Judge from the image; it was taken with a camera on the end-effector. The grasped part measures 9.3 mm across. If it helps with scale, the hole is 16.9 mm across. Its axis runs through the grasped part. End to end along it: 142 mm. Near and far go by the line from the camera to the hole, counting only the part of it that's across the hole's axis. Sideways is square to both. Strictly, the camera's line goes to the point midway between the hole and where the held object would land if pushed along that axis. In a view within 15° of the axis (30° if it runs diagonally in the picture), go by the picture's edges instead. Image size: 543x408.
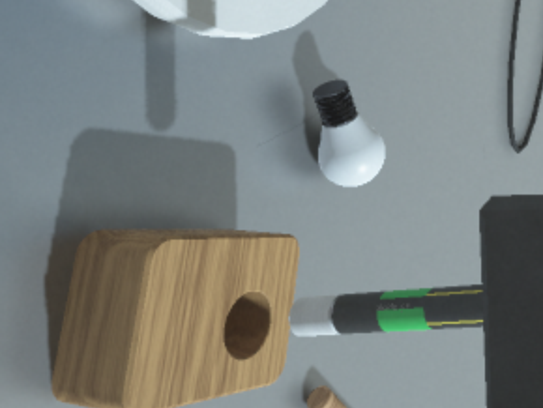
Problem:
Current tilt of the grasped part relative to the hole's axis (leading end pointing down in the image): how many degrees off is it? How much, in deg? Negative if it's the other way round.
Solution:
7.7
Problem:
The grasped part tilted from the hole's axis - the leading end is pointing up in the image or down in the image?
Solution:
down
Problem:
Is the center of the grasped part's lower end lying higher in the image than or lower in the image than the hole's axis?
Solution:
higher
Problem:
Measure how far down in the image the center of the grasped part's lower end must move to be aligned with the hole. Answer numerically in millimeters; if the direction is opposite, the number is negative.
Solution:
3.4
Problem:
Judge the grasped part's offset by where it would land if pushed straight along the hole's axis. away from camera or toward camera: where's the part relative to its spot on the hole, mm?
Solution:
toward camera, 6.1 mm
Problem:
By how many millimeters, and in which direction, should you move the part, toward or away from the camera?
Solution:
6.1 mm away from the camera
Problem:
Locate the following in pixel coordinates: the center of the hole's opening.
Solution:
x=249, y=324
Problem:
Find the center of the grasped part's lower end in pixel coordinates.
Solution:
x=298, y=316
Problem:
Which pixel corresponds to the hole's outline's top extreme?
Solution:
x=257, y=291
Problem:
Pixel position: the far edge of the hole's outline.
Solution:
x=270, y=327
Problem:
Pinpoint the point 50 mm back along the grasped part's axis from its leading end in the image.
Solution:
x=469, y=306
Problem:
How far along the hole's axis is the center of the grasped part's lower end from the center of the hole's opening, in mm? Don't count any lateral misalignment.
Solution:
20.4 mm
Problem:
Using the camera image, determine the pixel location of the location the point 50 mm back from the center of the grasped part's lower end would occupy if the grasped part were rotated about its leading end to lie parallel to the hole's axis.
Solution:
x=472, y=338
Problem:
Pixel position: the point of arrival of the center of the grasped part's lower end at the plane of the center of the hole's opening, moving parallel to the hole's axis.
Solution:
x=236, y=309
